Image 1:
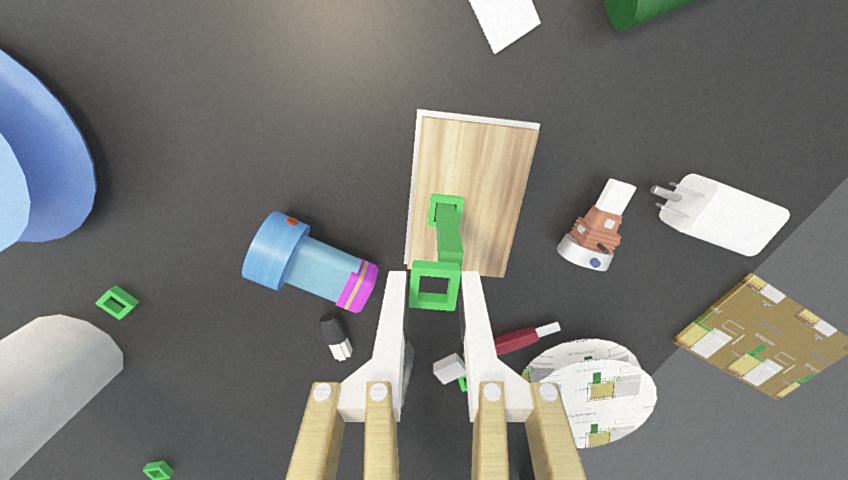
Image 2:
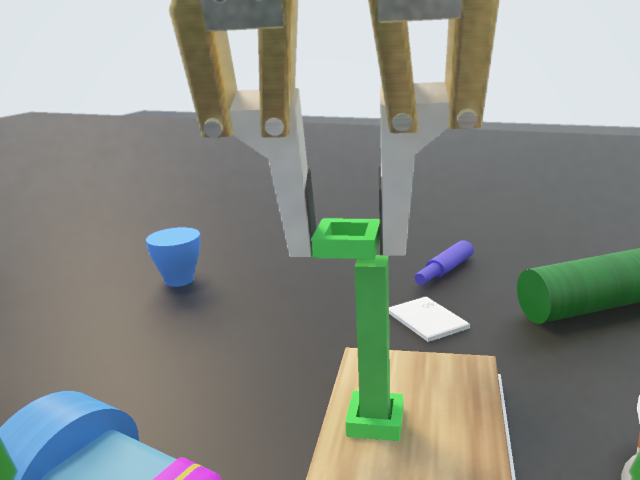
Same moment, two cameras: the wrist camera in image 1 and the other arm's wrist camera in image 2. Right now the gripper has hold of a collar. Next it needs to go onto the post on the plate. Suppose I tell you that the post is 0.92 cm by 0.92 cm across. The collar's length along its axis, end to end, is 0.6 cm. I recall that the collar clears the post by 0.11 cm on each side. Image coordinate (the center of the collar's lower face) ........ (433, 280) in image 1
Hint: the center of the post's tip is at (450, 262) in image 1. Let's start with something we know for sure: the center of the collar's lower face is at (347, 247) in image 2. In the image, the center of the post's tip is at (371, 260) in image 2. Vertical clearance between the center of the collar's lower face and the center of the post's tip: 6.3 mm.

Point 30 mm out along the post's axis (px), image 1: (456, 310)
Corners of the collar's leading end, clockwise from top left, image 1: (412, 259), (459, 263), (453, 301), (409, 297)
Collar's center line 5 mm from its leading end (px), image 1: (433, 288)
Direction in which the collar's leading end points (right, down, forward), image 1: [0.00, -0.42, 0.91]
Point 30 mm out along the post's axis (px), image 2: (369, 163)
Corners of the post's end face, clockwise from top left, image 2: (358, 254), (388, 255), (385, 267), (354, 266)
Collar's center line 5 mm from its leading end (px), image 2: (347, 231)
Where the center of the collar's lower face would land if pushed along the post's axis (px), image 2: (348, 267)
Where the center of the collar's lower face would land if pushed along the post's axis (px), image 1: (433, 272)
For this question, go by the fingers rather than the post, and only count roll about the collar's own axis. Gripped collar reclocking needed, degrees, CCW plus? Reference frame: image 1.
+6°
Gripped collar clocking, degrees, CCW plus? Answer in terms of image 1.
-6°
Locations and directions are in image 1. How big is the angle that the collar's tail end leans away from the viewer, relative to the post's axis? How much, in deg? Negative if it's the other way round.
0
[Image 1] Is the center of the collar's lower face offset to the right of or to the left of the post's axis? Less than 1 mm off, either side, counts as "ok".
Left
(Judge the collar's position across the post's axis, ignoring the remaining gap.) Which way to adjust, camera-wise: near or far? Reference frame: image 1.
Near.
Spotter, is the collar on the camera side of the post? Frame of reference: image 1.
No
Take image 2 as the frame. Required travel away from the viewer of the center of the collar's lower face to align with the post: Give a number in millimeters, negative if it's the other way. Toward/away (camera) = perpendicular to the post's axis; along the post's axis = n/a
4.5
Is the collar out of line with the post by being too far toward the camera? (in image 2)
Yes
